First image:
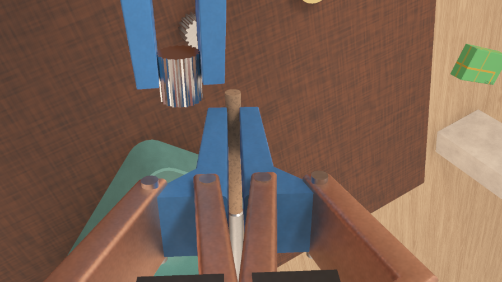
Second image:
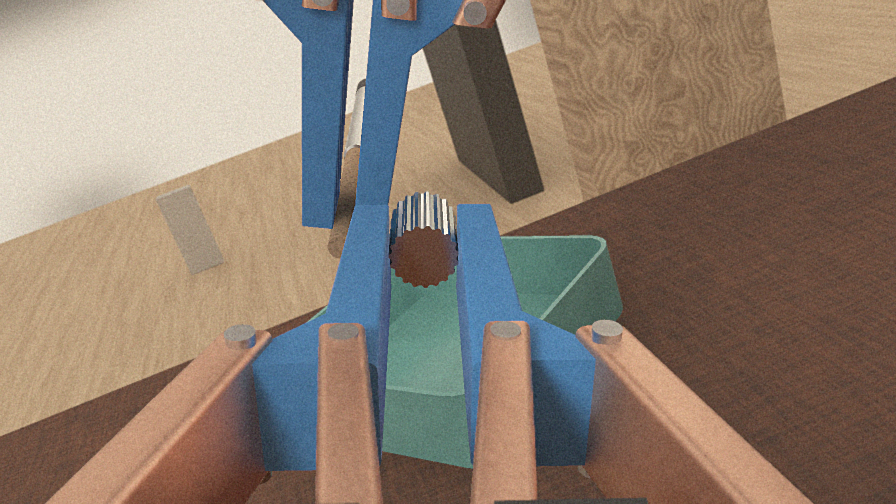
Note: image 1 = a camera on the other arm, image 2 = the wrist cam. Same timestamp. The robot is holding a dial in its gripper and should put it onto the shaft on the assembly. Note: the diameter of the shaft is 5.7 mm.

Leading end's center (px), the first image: (181, 98)
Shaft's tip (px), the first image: (232, 92)
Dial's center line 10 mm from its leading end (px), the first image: (179, 71)
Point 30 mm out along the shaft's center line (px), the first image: (230, 8)
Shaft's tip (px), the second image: (340, 247)
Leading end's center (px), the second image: (423, 221)
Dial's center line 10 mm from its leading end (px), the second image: (423, 242)
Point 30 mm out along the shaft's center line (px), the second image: (327, 321)
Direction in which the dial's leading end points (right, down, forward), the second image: [-0.03, -0.47, 0.88]
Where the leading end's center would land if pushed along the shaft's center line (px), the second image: (423, 216)
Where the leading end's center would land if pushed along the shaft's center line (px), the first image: (182, 104)

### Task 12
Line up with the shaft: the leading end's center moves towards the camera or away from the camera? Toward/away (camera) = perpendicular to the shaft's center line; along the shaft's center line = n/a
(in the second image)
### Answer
Away

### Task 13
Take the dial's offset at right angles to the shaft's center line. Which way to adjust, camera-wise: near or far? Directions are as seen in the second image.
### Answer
Far.

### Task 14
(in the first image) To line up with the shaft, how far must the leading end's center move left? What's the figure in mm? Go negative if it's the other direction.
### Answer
-17.8

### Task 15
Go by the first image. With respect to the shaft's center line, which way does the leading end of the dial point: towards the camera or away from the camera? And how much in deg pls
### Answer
0 degrees
